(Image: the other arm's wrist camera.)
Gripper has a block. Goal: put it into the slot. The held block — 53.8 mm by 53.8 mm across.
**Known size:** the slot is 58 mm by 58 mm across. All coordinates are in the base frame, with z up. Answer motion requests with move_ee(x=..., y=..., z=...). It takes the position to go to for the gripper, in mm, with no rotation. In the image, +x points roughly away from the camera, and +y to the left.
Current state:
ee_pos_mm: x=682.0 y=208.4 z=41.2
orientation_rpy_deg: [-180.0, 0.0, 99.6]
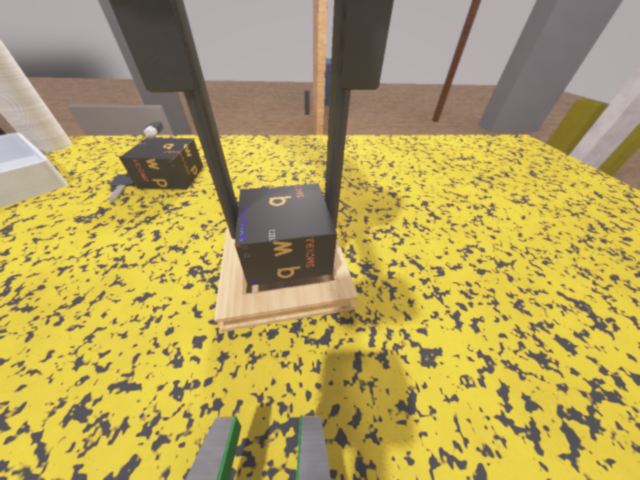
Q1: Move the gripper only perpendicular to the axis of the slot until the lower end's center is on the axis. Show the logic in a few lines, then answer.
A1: Now at x=682.0 y=208.4 z=41.2
Move by x=1.7 y=0.5 z=0.0
x: 682.0 + 1.7 = 683.7
y: 208.4 + 0.5 = 208.9
z: 41.2 + 0.0 = 41.2
=> move_ee(x=683.7, y=208.9, z=41.2)

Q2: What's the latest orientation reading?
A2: [-180.0, 0.0, 99.6]
